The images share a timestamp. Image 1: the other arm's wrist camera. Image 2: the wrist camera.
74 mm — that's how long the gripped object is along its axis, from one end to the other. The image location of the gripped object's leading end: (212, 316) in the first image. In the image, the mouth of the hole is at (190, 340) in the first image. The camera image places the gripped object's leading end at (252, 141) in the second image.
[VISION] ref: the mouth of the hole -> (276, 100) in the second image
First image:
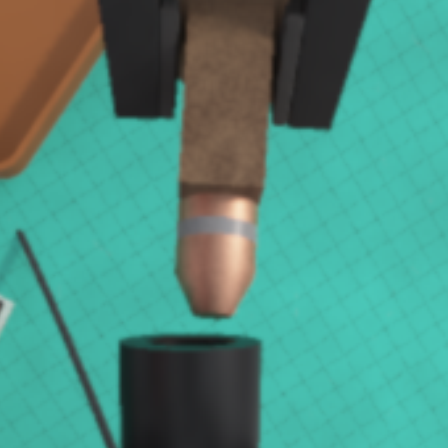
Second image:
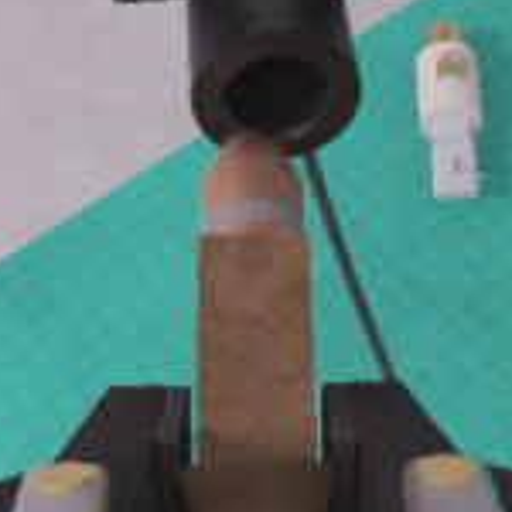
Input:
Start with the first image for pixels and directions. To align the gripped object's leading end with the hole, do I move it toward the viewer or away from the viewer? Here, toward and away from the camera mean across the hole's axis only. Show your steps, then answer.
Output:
The first image: leading end at (212, 316), hole at (190, 340)
The second image: leading end at (252, 141), hole at (276, 100)
Let g be the gap along the axis, d the offset away from the first image's camera, and s the offset to the right in the first image
s ≈ 3.2 mm
In the first image it looks 3.7 mm out along the axis: 0.99 g + 0.12 d = 3.7
In the second image it looks 4.5 mm out along the axis: 0.68 g + 0.73 d - 0.08 s = 4.5
Solving: g = 3.3 mm, d = 3.4 mm
=> toward
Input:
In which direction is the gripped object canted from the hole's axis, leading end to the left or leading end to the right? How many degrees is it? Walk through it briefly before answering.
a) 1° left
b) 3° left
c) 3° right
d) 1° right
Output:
Leading end at (212, 316)
30 mm back along its center line: (223, 118)
If it were straight, that would be at (213, 101)
The difference has a component of 11.2 px to the right
At about 6.88 px/mm, that's 11.2 / 6.88 = 1.6 mm
Its back end leans asin(1.6 / 30) = 3° that way, so its leading end points to the left
=> b
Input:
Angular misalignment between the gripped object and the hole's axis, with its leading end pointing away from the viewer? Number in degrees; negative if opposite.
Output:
-15
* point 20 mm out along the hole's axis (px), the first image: (190, 197)
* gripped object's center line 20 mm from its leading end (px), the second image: (254, 295)
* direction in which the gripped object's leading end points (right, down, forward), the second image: [-0.02, -0.94, 0.34]
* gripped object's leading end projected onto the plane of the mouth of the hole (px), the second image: (250, 122)
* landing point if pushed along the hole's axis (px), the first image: (212, 338)
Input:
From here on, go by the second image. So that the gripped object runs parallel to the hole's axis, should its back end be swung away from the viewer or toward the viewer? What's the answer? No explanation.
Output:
toward
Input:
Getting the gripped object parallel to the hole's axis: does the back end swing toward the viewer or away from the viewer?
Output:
toward
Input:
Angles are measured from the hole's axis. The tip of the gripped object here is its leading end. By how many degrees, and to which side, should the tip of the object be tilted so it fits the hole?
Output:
4° to the left
